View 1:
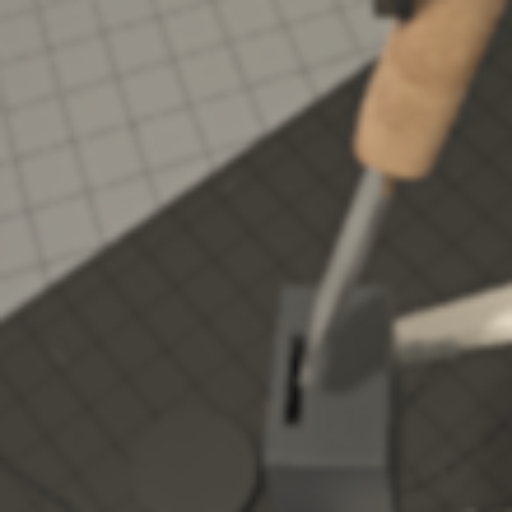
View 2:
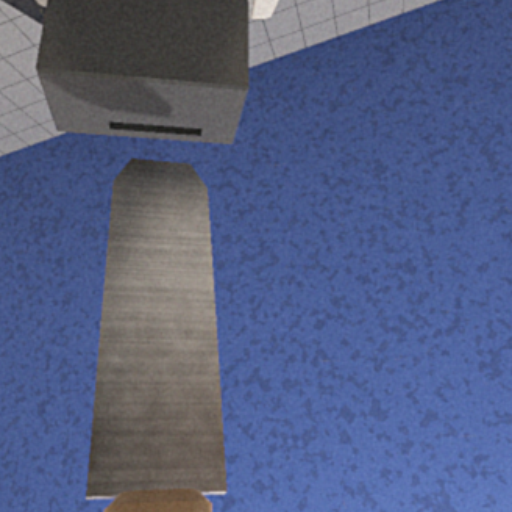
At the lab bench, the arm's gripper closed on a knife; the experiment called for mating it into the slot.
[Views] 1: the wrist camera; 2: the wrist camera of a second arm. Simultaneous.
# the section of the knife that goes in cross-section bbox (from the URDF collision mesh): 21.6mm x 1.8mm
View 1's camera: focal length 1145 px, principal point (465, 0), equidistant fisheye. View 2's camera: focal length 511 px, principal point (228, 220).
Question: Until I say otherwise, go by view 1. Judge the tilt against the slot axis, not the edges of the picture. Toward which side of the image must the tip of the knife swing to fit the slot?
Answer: Right
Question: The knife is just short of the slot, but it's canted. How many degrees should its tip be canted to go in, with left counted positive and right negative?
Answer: -16°
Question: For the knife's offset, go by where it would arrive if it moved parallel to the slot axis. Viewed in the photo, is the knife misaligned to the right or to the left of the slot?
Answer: Right
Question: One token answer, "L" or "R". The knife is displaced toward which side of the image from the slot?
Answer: R
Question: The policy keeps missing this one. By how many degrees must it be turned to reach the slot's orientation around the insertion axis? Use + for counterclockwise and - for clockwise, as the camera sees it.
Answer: 5°
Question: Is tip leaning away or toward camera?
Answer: away
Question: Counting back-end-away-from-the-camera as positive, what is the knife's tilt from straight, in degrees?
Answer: -7 degrees
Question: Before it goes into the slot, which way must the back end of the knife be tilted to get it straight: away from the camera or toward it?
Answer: The back end must be tilted 7° away from the camera.
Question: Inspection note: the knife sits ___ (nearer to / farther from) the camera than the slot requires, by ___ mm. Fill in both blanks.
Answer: Nearer to, 2.9 mm
